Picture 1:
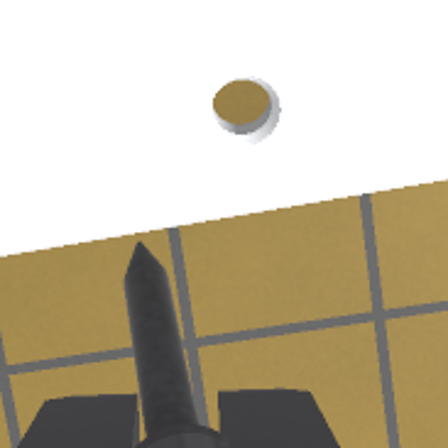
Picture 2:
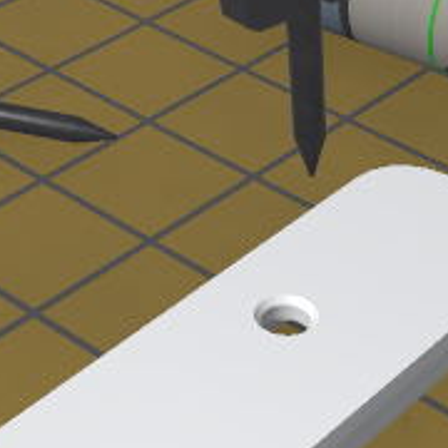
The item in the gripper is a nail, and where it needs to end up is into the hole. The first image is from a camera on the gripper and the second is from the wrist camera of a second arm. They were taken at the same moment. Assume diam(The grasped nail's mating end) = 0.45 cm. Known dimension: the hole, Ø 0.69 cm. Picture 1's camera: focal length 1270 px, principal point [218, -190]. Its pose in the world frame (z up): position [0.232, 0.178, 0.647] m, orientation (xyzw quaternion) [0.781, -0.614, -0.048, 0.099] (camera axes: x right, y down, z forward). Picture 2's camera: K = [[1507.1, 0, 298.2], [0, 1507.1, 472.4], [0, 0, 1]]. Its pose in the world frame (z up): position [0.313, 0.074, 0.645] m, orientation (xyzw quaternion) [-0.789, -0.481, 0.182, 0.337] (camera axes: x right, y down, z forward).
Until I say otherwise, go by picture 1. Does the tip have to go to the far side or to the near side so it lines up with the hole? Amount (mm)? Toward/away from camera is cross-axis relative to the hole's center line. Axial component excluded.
7.9 mm to the near side
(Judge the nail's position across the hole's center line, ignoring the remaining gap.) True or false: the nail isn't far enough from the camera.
False
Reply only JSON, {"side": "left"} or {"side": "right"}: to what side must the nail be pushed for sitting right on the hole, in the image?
{"side": "right"}
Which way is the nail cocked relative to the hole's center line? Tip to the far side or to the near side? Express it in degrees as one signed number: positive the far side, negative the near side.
-1
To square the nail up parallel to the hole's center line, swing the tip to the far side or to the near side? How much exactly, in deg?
1° to the far side
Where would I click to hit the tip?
[139, 244]
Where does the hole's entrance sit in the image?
[242, 110]
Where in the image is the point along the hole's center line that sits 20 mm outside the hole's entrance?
[255, 200]
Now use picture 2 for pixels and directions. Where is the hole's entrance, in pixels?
[286, 314]
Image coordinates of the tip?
[311, 175]
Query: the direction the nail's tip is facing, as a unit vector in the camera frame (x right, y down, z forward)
[0.05, 0.65, 0.75]
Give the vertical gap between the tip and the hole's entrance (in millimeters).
13.4
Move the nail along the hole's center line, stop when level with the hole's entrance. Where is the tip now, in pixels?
[307, 253]
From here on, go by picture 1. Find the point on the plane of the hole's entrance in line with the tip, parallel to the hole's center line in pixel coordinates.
[141, 180]
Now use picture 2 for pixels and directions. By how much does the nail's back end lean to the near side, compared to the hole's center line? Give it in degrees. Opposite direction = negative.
4
